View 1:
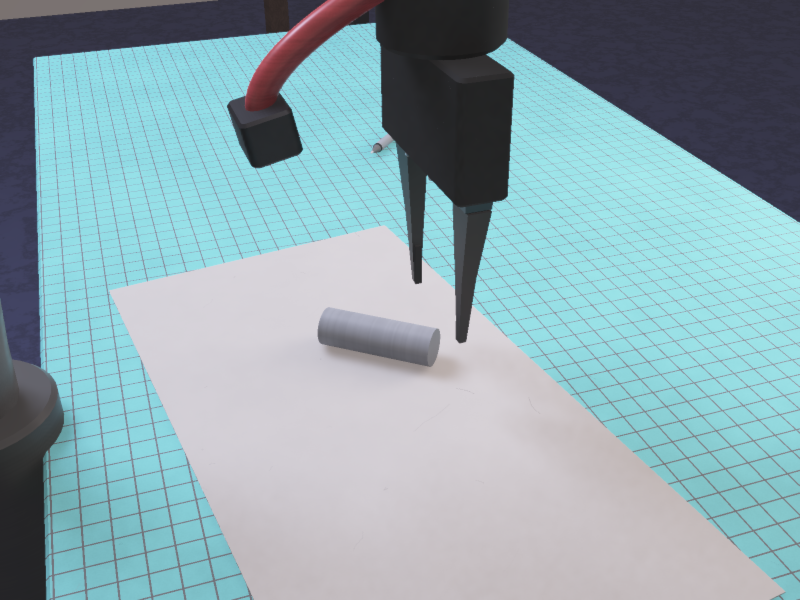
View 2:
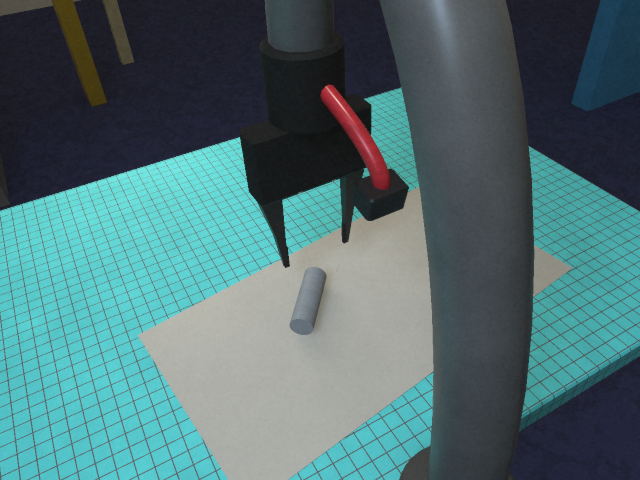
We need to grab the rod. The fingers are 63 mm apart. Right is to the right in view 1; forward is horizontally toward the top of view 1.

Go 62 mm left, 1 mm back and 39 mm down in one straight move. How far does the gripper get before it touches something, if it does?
About 40 mm
